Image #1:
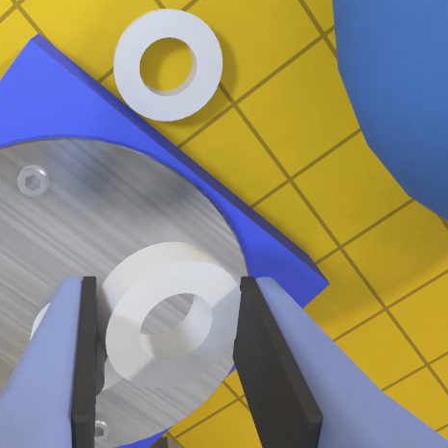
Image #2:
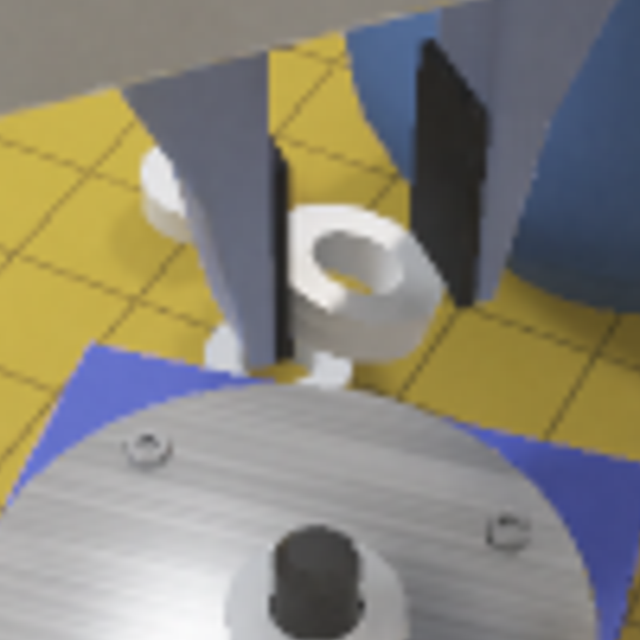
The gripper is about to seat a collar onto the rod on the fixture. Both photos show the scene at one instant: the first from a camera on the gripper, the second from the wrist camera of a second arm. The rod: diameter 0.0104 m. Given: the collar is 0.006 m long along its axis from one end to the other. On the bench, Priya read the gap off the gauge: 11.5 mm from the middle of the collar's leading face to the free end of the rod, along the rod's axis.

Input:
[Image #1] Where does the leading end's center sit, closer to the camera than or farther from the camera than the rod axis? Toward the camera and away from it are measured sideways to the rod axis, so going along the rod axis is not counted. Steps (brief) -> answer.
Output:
Image #1: leading end at (159, 303), rod at (77, 387)
Image #2: leading end at (340, 302), rod at (316, 549)
Let g be the gap along the axis, d the offset away from image #1's camera, and s the offset to the right in image #1
s ≈ 14.4 mm
In image #1 it looks -13.2 mm out along the axis: 0.64 g + 0.76 d - 0.08 s = -13.2
In image #2 it looks 29.8 mm out along the axis: 0.63 g - 0.71 d + 0.32 s = 29.8
Solving: g = 11.4 mm, d = -25.4 mm
Answer: closer
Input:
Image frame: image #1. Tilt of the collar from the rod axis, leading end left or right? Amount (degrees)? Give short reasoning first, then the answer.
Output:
Leading end at (159, 303)
10 mm back along its center line: (187, 341)
If it were straight, that would be at (166, 341)
The difference has a component of 21.8 px right
At about 7.2 px/mm, that's 21.8 / 7.2 = 3.0 mm
Its tail end leans asin(3.0 / 10) = 17° that way, so its leading end points left
Answer: left, 17 deg
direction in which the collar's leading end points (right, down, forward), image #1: [-0.30, -0.40, 0.87]
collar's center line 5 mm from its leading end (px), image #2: (353, 271)
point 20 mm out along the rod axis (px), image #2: (317, 432)
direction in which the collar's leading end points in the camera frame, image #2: [-0.30, 0.70, 0.65]
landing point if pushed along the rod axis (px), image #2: (339, 369)
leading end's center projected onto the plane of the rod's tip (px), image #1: (154, 268)
